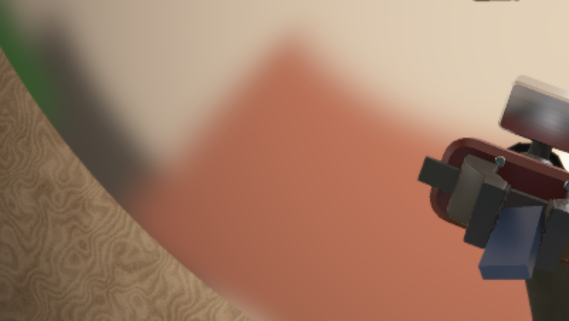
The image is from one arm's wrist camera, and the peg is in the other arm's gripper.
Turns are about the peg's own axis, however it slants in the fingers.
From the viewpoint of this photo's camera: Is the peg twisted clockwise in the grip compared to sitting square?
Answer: no
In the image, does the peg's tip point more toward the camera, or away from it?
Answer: toward
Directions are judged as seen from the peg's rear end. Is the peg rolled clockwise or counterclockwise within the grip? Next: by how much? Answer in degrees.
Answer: clockwise, 29°
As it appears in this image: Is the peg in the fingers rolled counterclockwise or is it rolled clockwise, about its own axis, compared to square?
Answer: counterclockwise
